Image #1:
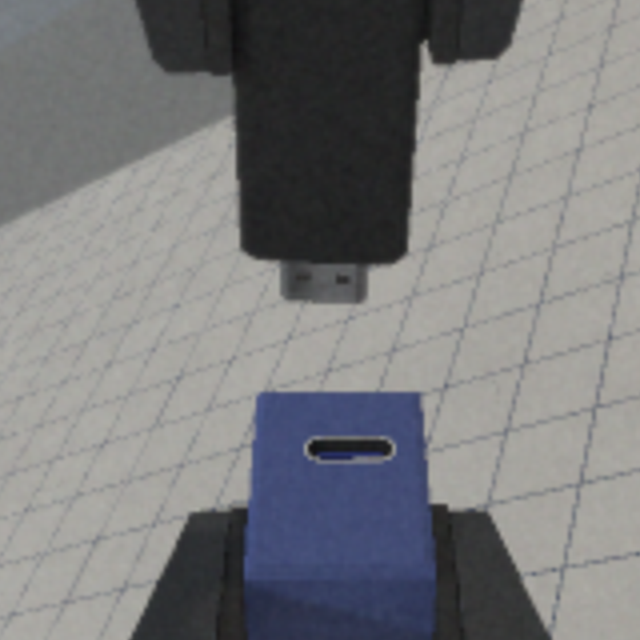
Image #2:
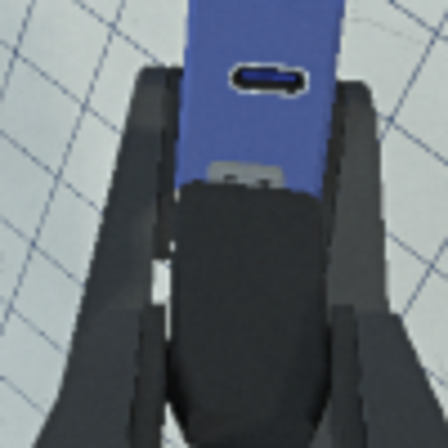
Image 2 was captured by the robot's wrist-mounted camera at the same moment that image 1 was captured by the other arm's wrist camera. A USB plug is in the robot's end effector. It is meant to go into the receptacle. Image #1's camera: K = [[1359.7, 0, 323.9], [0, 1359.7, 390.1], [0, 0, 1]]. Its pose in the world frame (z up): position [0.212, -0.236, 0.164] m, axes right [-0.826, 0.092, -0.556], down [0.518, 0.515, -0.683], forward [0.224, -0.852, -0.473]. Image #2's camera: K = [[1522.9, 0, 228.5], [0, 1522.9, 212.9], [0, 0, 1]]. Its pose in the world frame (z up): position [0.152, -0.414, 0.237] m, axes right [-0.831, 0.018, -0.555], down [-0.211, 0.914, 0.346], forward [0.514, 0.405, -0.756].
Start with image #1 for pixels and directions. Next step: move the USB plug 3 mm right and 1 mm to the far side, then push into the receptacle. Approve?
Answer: Not yet. Swing the USB plug's tail end 6° to the far side, pivoting on its tip. Roll it 3° counterclockwise, as seen from its tail end. Then make that move, and slide it straight in.
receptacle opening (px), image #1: (349, 449)
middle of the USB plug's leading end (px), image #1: (323, 296)
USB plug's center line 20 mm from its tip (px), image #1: (326, 119)
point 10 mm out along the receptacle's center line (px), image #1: (350, 374)
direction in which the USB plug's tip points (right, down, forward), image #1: [-0.01, 0.70, 0.72]
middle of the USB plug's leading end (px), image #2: (246, 170)
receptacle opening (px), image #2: (269, 79)
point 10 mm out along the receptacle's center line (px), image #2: (269, 119)
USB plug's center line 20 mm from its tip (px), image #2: (247, 292)
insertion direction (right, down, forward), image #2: [0.02, -0.53, 0.85]
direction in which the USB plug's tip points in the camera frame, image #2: [0.00, -0.62, 0.78]
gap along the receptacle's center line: 20 mm
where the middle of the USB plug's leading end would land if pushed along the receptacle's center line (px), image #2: (247, 84)
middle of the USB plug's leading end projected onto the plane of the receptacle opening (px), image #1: (325, 455)
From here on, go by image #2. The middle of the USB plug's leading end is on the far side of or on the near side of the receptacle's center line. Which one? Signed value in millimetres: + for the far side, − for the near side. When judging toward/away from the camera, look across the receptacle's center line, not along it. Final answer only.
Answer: 1
